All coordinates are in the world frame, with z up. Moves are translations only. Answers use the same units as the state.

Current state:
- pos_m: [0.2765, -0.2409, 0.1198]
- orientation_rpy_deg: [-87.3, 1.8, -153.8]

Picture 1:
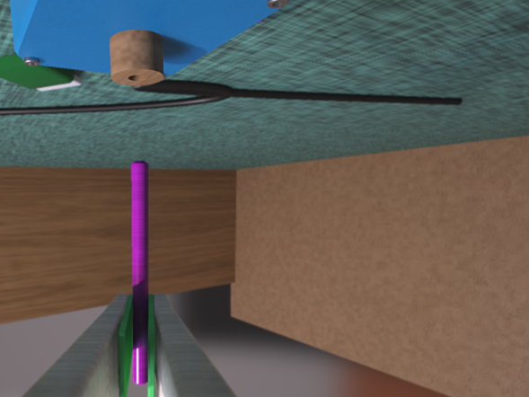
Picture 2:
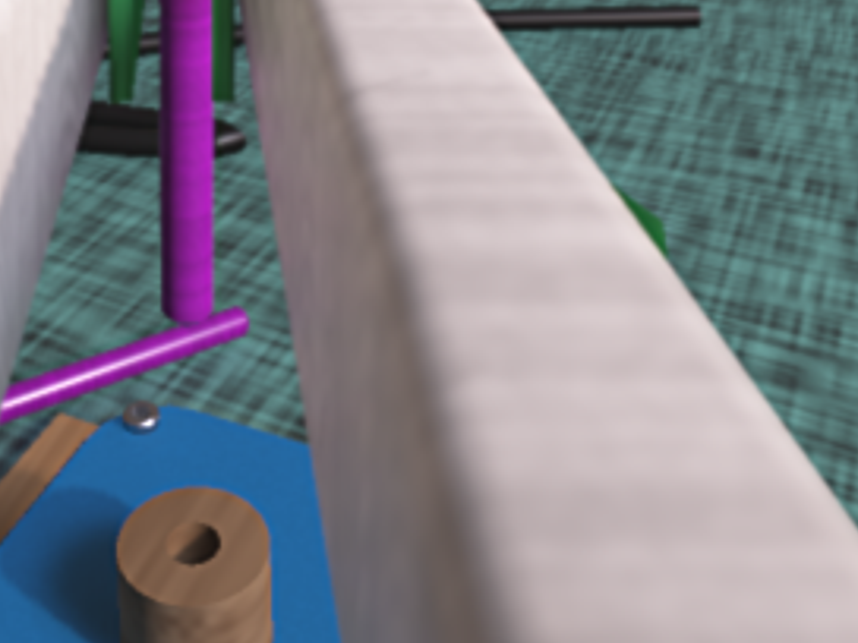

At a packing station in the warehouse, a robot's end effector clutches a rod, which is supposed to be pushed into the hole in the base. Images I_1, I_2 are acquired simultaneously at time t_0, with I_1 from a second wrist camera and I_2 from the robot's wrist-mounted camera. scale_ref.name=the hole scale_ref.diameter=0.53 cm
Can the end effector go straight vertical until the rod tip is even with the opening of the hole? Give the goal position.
[0.2765, -0.2409, 0.0973]
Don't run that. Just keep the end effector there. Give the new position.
[0.2765, -0.2409, 0.1198]
